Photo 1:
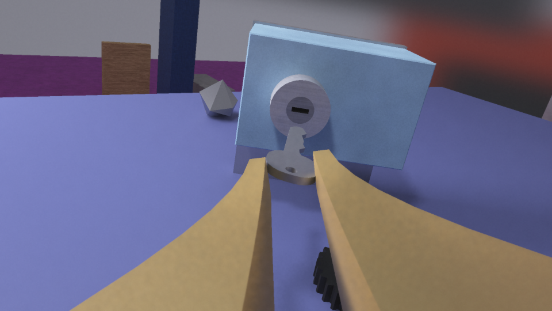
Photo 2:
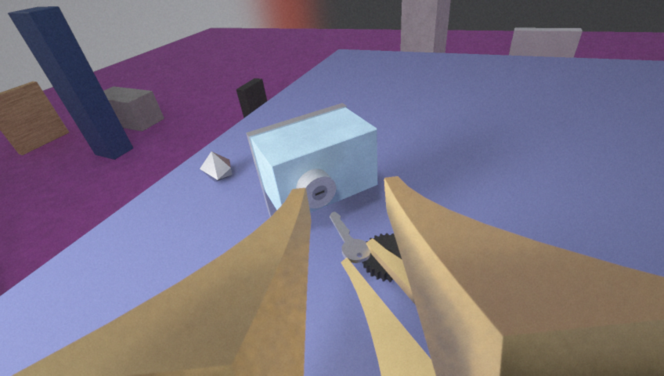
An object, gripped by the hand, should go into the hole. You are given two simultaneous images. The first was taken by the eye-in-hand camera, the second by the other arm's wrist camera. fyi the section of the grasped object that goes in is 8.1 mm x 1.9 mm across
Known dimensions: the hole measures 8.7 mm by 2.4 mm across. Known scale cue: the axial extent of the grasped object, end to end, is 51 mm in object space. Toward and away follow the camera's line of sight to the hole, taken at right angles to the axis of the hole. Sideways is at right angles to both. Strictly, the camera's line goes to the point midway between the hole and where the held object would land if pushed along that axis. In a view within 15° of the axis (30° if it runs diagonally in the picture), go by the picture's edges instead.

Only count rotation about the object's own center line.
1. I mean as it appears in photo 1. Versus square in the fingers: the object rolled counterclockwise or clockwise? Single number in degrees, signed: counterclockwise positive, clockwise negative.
-22.2

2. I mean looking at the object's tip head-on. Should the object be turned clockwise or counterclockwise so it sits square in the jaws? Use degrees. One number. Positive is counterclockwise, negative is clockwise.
-22.2

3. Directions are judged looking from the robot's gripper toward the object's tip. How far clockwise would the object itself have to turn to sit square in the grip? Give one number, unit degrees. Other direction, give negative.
-22.2

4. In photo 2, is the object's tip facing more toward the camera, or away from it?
away

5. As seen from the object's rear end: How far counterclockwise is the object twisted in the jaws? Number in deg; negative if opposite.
-22.2
